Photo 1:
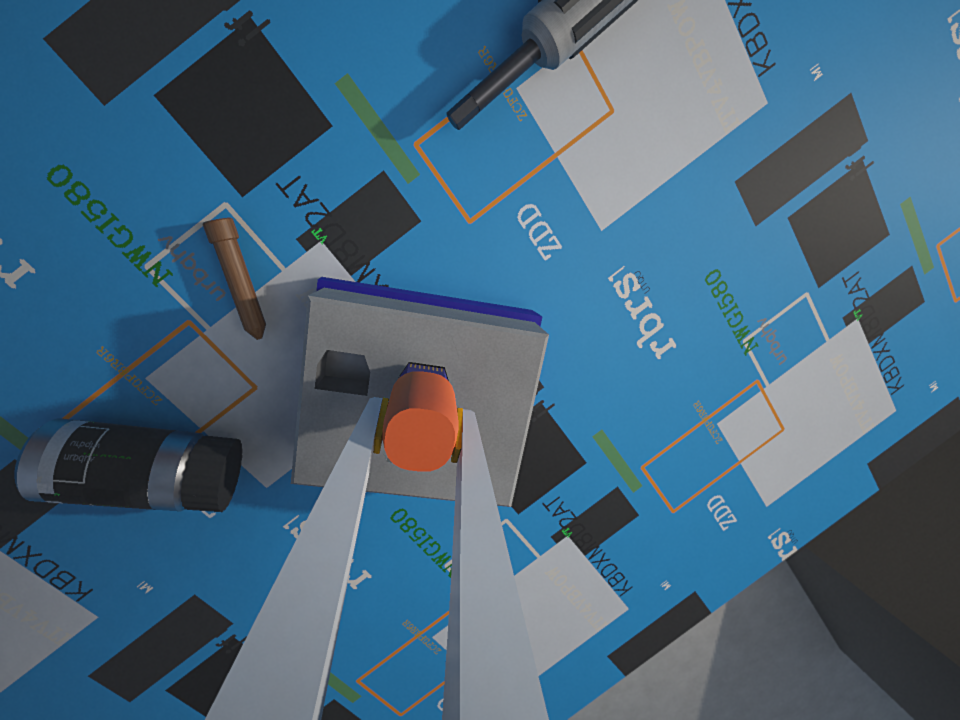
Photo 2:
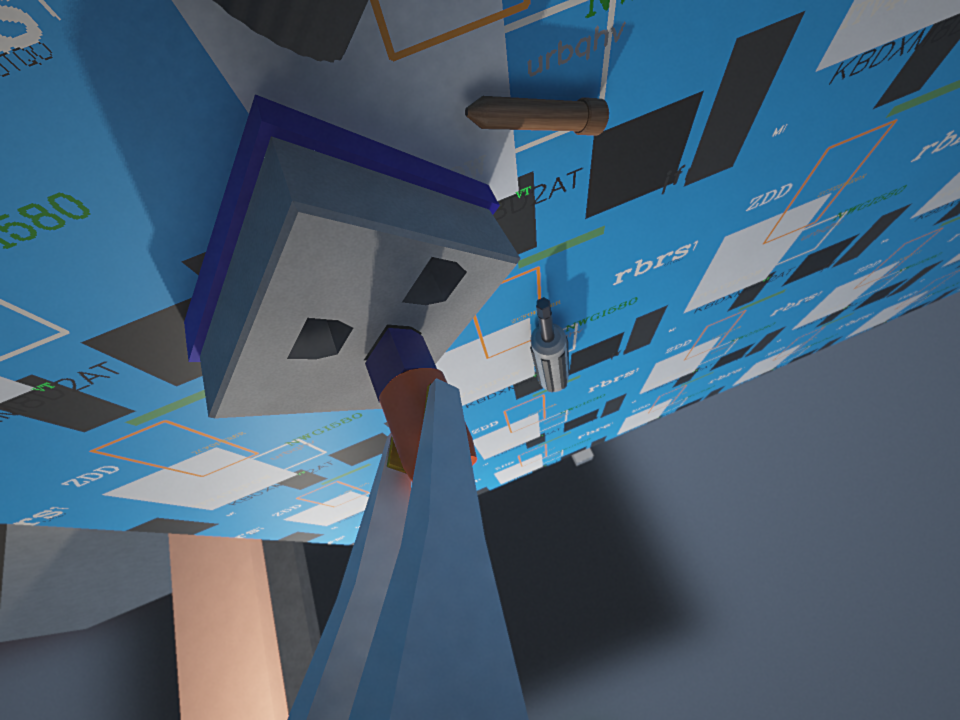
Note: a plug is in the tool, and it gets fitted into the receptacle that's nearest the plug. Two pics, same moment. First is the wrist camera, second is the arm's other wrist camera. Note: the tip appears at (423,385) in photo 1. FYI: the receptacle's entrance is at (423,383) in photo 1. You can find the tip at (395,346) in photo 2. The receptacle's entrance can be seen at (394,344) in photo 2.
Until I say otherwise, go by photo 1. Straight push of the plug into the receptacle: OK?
Yes. It's lined up and straight, so guide it straight in.
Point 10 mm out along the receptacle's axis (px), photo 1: (423,393)
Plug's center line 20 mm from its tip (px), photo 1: (422,406)
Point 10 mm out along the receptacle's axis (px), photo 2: (404,369)
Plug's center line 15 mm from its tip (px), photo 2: (411,385)
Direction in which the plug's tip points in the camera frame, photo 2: [-0.40, -0.79, 0.47]
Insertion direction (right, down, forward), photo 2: [-0.40, -0.79, 0.47]
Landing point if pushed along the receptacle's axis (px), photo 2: (394,343)
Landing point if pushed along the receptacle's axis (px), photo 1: (423,384)
